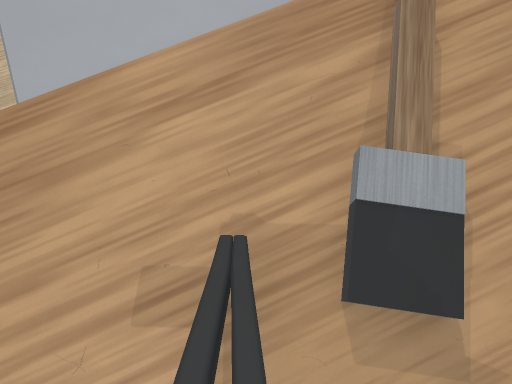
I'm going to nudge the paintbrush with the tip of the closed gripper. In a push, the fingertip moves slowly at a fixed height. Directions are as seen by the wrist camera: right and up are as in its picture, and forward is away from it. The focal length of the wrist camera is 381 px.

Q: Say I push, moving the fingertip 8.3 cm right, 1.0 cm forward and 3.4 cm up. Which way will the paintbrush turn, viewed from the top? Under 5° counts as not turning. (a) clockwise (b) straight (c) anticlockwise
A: c

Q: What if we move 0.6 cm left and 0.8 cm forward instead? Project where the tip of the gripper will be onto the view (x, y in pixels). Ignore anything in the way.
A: (221, 244)

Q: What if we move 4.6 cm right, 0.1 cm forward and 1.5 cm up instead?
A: (337, 213)

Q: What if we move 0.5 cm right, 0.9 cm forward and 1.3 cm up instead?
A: (244, 217)
